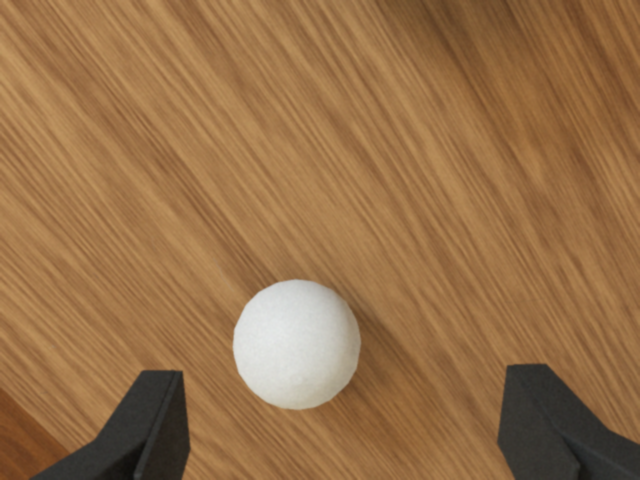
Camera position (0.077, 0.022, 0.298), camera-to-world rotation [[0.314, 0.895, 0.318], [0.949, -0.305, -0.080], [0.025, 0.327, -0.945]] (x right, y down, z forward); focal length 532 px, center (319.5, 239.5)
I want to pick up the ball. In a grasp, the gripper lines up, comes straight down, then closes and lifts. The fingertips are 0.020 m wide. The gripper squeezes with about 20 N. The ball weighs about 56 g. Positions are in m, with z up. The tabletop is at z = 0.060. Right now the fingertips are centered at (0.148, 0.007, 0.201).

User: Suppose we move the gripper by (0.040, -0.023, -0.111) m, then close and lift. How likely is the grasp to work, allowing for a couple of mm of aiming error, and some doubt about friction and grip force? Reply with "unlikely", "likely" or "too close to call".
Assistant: likely
